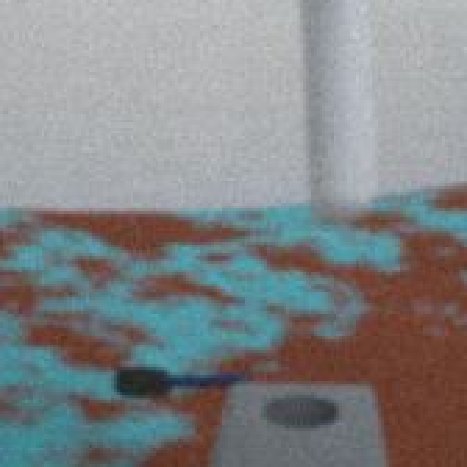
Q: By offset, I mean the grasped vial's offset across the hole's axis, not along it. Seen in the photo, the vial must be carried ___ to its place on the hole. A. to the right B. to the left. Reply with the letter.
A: B

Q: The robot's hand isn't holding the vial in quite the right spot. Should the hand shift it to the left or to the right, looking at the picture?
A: It should shift it to the left.

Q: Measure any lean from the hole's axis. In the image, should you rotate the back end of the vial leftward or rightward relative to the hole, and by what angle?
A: Rightward, 4°

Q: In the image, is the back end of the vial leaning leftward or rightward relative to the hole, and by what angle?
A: Leftward, 4°

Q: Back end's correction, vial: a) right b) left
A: a
